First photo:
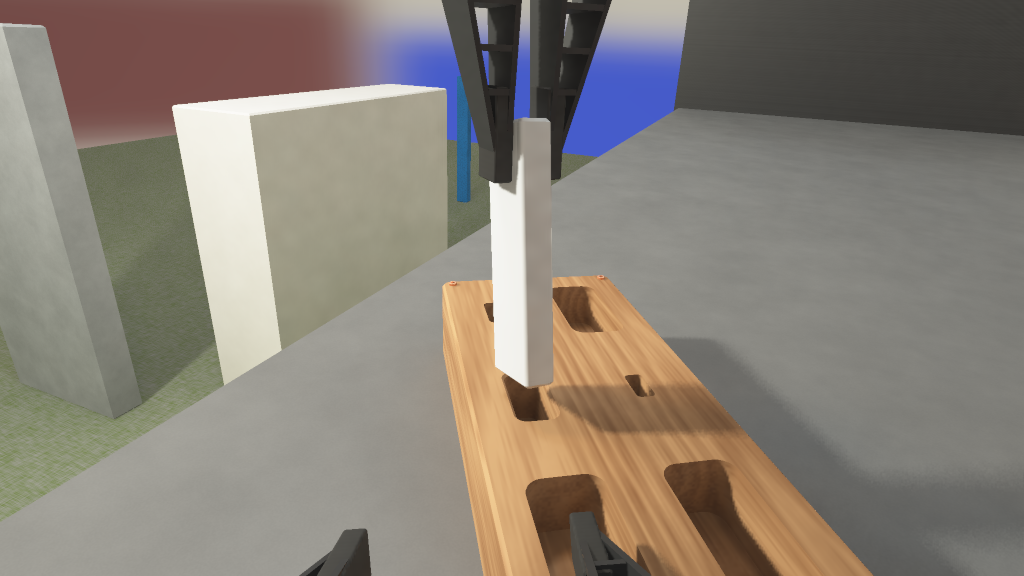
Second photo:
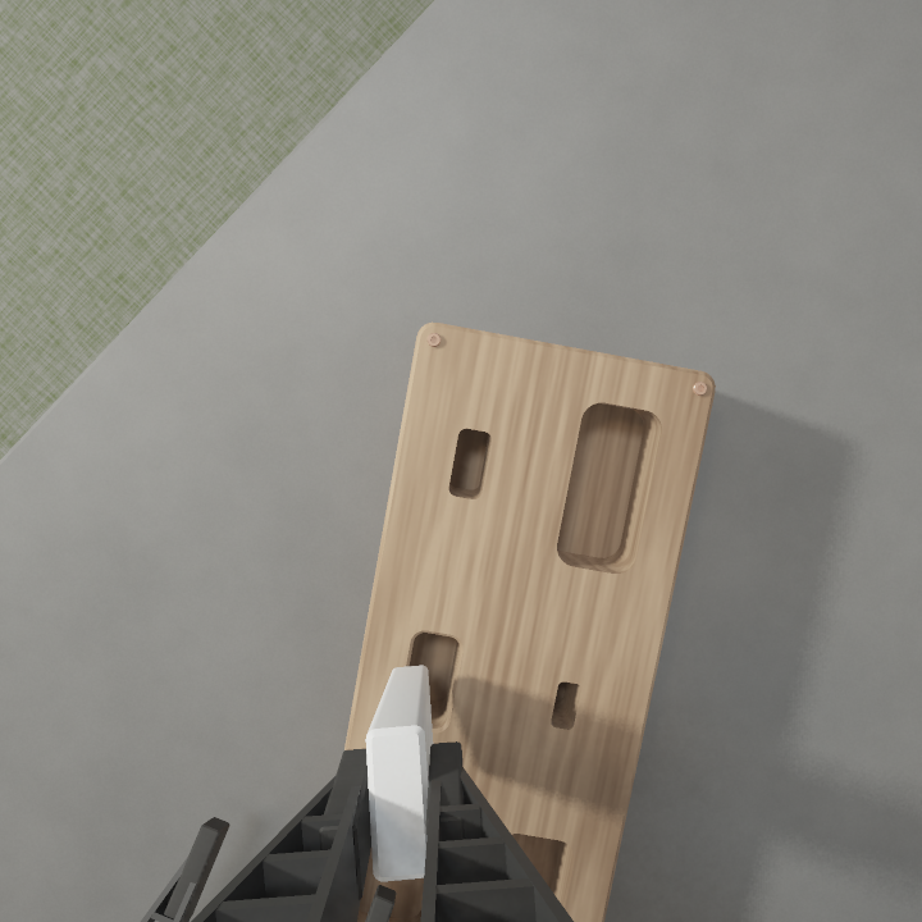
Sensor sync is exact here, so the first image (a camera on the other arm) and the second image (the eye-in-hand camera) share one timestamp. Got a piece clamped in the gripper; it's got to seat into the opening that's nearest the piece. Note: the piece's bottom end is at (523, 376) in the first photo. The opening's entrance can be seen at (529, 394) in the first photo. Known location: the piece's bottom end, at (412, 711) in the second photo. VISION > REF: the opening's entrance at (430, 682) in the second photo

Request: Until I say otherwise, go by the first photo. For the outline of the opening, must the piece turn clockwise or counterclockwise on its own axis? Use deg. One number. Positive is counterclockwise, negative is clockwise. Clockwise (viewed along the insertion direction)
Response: -14
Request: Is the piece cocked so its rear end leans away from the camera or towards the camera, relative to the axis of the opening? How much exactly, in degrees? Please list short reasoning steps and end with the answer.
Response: If it were straight, the piece would be seen about 58° from end-on
It's seen about 71° from end-on
Its rear end leans 71 - 58 = 13° away from the camera, so its tip points towards the camera
So: 13° away
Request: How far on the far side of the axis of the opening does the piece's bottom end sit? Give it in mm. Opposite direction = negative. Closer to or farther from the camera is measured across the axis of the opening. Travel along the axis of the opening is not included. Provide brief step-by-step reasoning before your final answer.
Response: The first photo: tip at (523, 376), opening at (529, 394)
The second photo: tip at (412, 711), opening at (430, 682)
Let g be the gap along the axis, d the offset away from the first photo's camera, and s the offset to the right in the first photo
s ≈ -2.7 mm
In the first photo it looks 6.1 mm out along the axis: 0.83 g + 0.56 d = 6.1
In the second photo it looks 8.9 mm out along the axis: 0.38 g - 0.87 d + 0.32 s = 8.9
Solving: g = 11.5 mm, d = -6.2 mm
So: -6.2
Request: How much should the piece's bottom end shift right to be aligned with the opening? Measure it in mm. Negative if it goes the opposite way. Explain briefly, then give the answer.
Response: Tip at (523, 376), opening at (529, 394)
Gap along the axis ≈ 11.5 mm
Pushed straight in, it lands at (521, 403)
Its miss has a component of 7.1 px left
Scale that way ≈ 2.7 px/mm
Offset = 7.1 / 2.7 = 2.6 mm
So: 2.6
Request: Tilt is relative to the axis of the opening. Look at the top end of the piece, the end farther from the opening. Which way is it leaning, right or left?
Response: Left
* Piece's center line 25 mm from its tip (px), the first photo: (521, 308)
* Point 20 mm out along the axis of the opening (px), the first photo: (532, 347)
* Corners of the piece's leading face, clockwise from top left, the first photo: (497, 368), (519, 365), (550, 384), (528, 389)
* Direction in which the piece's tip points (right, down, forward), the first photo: [0.02, 0.98, 0.18]
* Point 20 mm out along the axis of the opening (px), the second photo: (428, 709)
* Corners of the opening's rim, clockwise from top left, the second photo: (415, 631), (461, 639), (444, 732), (398, 724)
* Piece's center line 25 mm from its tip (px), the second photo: (409, 729)
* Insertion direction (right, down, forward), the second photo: [-0.01, -0.08, 1.00]
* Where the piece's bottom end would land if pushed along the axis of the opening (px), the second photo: (414, 695)
